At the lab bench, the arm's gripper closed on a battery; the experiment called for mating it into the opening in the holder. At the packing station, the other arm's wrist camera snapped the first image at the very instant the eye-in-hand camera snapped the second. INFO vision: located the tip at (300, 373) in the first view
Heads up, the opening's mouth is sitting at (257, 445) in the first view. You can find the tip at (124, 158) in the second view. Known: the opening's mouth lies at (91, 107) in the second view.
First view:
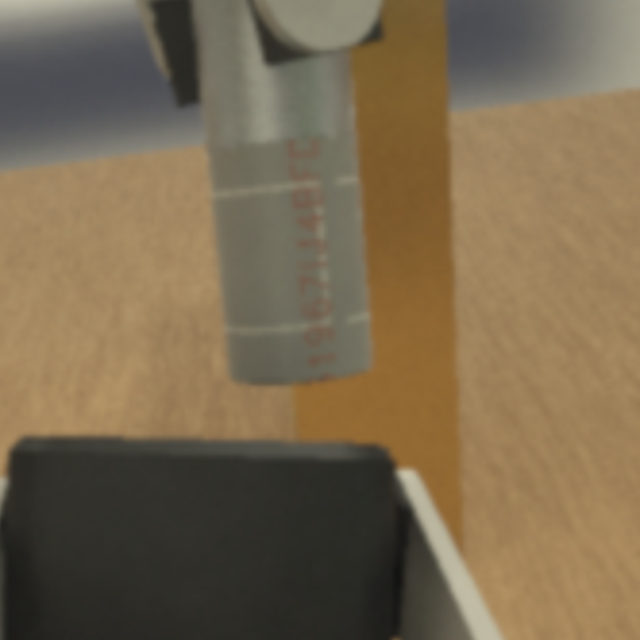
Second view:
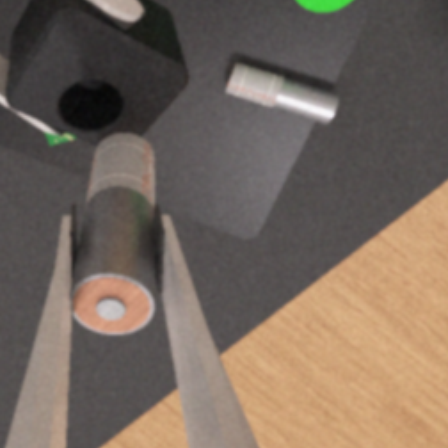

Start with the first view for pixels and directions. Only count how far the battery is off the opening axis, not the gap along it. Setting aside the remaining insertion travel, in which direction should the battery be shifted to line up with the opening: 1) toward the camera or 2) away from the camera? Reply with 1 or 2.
1
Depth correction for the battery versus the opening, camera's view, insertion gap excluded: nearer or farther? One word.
nearer
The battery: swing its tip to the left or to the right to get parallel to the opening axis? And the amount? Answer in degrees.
6° left
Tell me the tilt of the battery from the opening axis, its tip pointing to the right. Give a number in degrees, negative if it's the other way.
6
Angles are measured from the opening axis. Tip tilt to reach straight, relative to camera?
14° toward the camera.
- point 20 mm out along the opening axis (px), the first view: (260, 294)
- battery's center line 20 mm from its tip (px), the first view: (288, 235)
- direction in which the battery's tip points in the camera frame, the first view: [0.11, 0.98, 0.19]
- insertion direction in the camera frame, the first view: [-0.03, 1.00, -0.03]
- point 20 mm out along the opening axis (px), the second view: (93, 147)
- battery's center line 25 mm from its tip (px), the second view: (120, 199)
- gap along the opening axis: 11.2 mm
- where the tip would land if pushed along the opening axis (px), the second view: (121, 137)
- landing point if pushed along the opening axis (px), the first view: (298, 449)
